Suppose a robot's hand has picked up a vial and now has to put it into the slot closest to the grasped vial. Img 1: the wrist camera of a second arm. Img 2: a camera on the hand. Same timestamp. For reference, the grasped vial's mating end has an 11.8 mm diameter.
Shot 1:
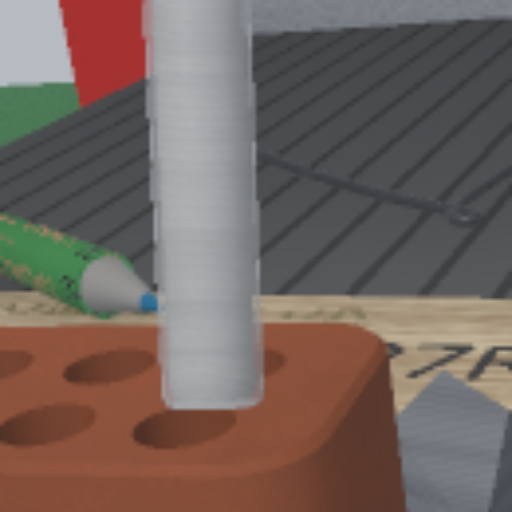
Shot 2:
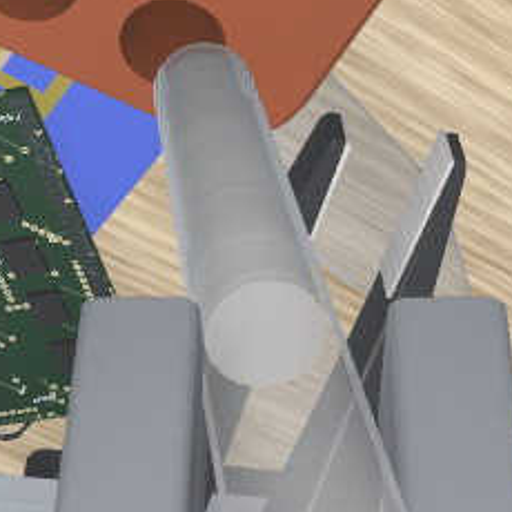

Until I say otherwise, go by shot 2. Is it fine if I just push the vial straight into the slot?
Not yet. Tilt the vial's tail end 7° to the left and 15° away from the viewer, pivoting on its tip. Shift the vial 4.0 mm to the left and 3.2 mm toward the viewer. Then push it straight in.
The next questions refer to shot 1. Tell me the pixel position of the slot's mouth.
(184, 425)
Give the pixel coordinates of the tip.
(213, 404)
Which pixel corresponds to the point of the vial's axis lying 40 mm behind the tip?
(198, 45)
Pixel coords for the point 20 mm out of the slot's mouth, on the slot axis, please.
(153, 265)
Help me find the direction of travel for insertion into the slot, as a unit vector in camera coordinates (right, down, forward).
[0.12, 0.88, 0.46]
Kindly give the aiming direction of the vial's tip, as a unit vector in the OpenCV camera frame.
[0.02, 0.98, 0.21]
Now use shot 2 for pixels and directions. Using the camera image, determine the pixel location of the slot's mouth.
(173, 44)
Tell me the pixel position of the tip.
(202, 87)
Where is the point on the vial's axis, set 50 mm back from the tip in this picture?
(259, 308)
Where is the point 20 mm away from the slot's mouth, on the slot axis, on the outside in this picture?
(159, 149)
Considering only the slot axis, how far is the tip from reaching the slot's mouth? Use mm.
3.5 mm
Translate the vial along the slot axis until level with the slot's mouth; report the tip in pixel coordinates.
(204, 70)
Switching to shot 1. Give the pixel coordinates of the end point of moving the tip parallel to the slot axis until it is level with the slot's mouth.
(218, 431)
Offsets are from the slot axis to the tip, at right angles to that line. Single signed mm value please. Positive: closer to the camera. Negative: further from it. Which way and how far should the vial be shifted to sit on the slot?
-3.5
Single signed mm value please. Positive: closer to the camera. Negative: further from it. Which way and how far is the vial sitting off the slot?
3.5
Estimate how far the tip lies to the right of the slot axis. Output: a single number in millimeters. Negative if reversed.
3.8
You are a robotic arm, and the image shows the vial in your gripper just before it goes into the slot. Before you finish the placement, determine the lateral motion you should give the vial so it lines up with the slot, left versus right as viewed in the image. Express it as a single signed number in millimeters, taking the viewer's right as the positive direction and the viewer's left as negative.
-3.8 mm
